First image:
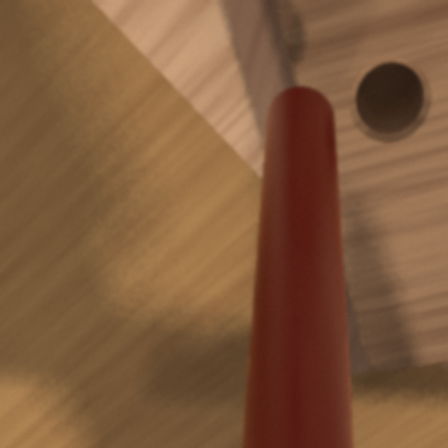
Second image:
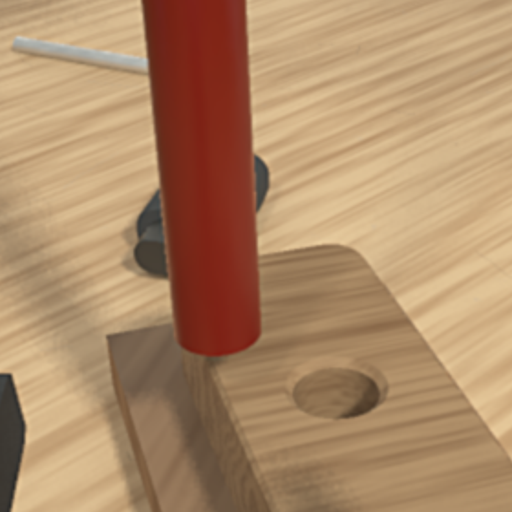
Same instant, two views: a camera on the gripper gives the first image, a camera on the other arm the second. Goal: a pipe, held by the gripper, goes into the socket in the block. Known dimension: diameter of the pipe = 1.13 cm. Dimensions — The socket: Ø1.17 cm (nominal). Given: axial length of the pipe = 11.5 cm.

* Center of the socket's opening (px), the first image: (390, 101)
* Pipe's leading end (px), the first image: (300, 122)
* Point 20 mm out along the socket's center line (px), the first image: (398, 151)
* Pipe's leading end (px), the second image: (218, 331)
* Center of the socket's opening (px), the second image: (336, 386)
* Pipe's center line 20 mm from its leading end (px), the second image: (207, 190)
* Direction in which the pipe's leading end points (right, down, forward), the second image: [0.01, 0.83, 0.56]
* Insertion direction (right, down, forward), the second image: [0.01, 0.82, 0.57]
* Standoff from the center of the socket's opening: 9 mm
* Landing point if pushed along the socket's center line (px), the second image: (222, 390)
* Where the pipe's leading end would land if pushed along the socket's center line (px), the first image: (300, 99)

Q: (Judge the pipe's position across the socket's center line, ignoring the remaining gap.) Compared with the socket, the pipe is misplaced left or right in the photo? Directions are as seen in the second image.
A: Left

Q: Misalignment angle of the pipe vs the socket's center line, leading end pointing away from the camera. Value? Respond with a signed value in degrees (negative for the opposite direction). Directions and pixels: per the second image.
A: -1

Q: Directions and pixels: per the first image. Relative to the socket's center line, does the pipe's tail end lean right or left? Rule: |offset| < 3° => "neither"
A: neither
